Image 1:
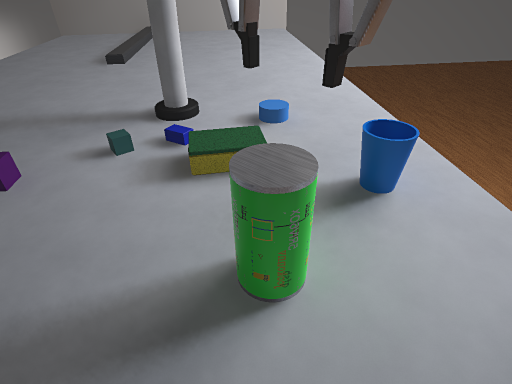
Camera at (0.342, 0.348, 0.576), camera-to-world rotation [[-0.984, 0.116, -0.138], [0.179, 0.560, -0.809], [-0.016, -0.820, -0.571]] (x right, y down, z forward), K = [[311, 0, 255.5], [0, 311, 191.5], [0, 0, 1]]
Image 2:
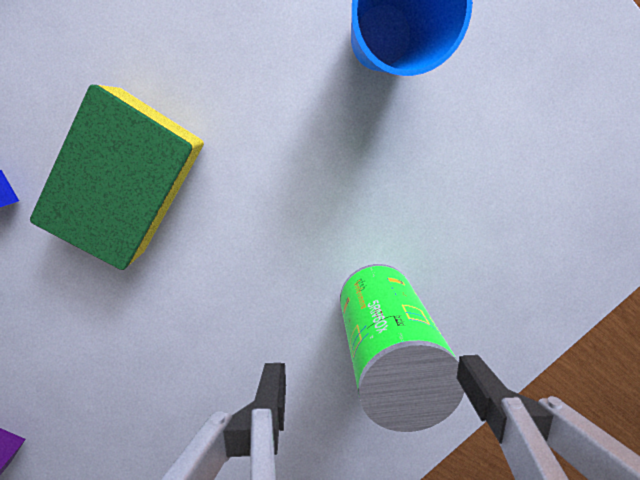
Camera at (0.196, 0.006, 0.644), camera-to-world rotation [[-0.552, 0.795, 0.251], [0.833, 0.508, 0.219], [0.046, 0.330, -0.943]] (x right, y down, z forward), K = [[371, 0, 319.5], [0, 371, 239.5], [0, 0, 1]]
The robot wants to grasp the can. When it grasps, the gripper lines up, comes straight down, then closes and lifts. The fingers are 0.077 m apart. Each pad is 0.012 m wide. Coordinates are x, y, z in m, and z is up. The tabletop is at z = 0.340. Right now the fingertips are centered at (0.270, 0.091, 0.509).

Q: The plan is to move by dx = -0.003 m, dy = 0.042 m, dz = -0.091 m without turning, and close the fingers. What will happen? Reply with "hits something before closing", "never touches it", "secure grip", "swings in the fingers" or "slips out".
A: slips out
